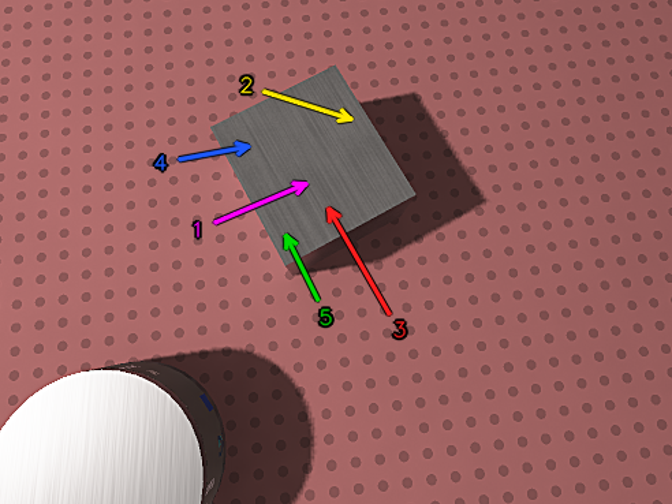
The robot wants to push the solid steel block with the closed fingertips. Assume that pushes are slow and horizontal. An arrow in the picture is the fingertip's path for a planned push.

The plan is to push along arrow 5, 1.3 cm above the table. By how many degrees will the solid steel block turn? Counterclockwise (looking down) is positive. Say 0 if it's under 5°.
-20
